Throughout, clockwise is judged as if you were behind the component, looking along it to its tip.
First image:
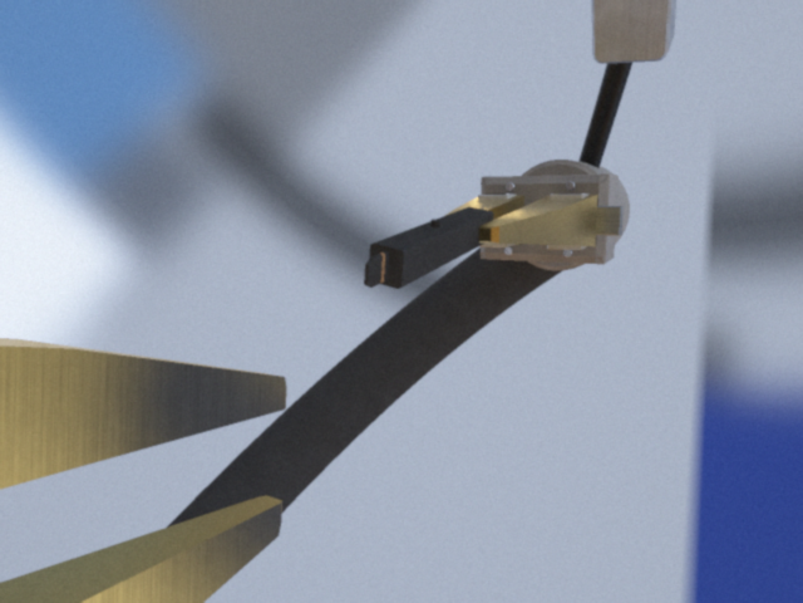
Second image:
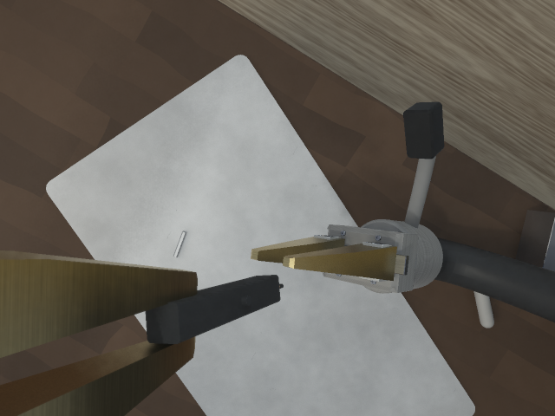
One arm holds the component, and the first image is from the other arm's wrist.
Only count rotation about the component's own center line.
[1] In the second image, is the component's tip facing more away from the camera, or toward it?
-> Away
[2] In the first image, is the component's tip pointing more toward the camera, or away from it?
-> Toward
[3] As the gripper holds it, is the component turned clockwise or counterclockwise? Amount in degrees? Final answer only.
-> 10 degrees counterclockwise
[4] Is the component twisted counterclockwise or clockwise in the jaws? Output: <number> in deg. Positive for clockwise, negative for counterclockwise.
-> -10
